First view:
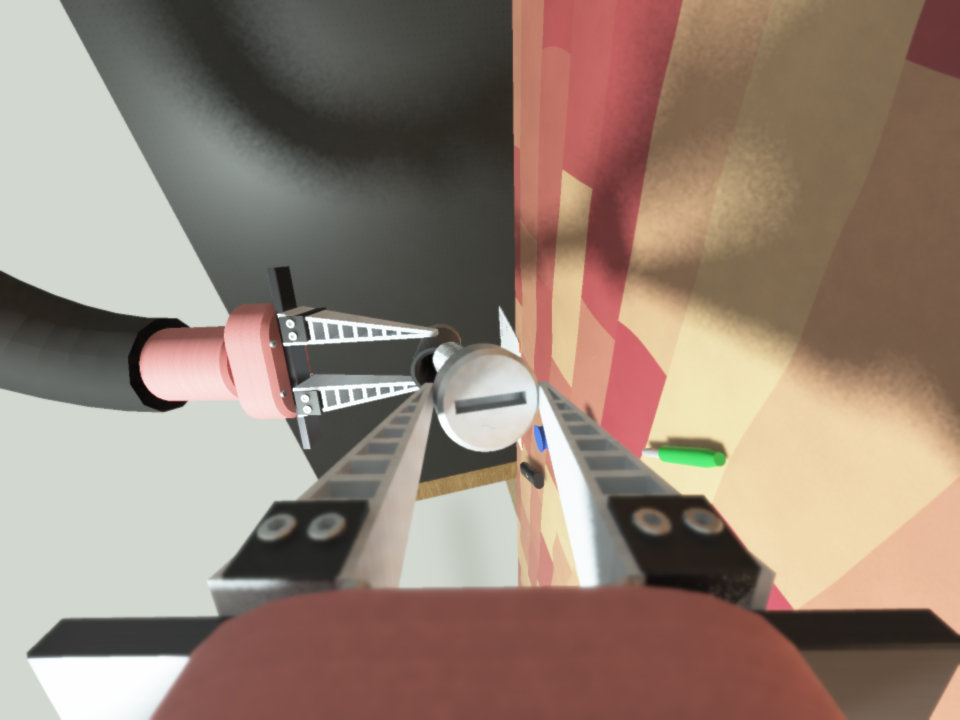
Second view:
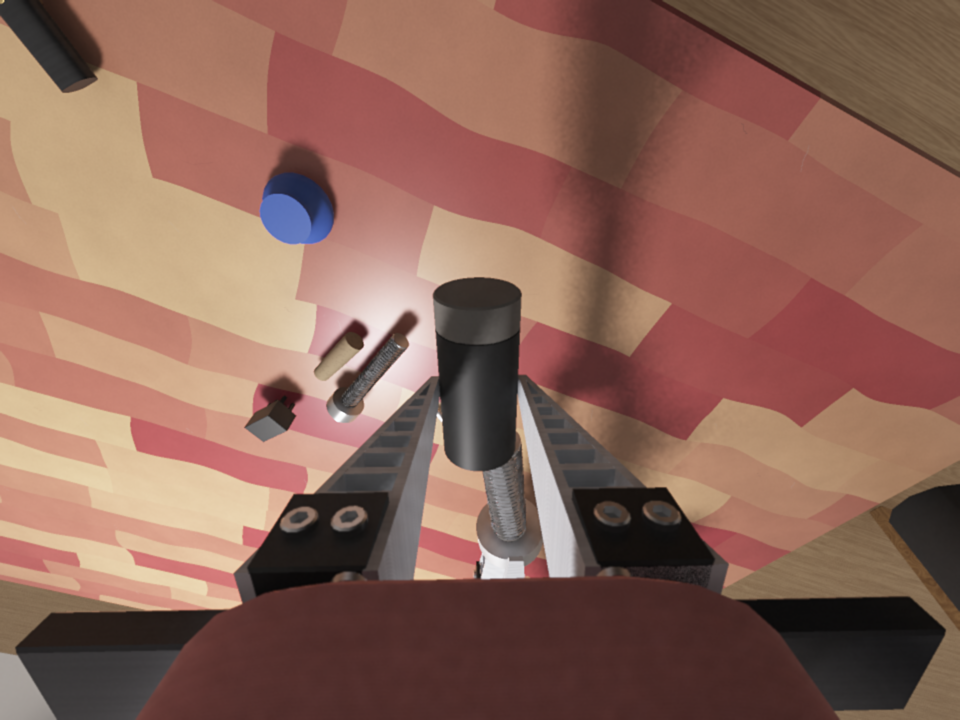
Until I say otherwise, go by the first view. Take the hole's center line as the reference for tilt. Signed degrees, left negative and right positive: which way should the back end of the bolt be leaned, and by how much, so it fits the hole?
-9.5°

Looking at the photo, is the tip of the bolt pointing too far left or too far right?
It's pointing too far left.

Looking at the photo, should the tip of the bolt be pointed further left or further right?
It should be pointed further right.

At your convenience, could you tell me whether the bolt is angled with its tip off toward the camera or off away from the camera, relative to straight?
Away

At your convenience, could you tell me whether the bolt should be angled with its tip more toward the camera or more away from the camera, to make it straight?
Toward

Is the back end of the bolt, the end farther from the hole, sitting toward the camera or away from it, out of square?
Toward the camera

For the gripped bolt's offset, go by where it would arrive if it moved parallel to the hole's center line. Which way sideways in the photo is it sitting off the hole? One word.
right

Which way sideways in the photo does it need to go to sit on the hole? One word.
left

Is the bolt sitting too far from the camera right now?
No

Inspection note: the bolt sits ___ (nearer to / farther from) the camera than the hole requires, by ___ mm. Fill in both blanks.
Nearer to, 10.6 mm

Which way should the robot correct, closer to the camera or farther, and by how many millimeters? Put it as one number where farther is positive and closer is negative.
+10.6 mm
